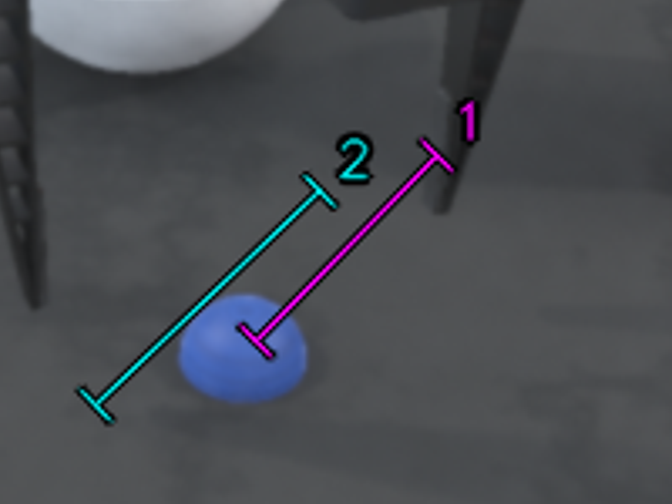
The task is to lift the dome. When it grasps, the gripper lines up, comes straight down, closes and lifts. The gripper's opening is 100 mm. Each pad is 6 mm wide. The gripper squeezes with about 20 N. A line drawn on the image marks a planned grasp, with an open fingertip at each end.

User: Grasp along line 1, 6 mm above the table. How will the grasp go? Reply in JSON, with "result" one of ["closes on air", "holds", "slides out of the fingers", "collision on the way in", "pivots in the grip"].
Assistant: {"result": "collision on the way in"}
